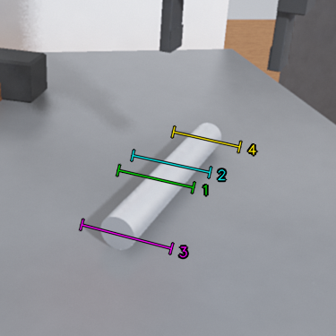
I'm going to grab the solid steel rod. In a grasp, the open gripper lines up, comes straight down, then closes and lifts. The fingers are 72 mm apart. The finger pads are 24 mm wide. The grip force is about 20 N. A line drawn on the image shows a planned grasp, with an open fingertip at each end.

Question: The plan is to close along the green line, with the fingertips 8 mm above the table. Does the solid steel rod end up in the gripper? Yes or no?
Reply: Yes
